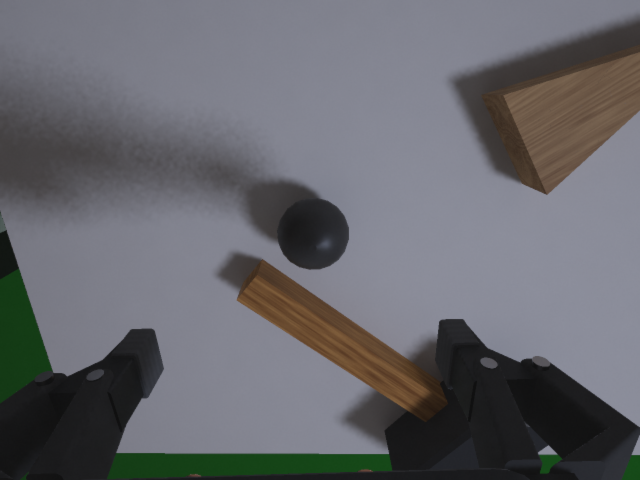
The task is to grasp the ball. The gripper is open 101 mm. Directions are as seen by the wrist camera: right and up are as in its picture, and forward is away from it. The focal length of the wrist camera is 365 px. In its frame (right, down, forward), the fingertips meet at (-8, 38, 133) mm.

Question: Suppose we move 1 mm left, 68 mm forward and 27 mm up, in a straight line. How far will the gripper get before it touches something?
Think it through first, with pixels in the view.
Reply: Path of the gripper's tip: (298, 345) to (304, 260)
Height above the table: 104 mm to 31 mm
Nothing is in the way.
Answer: All the way
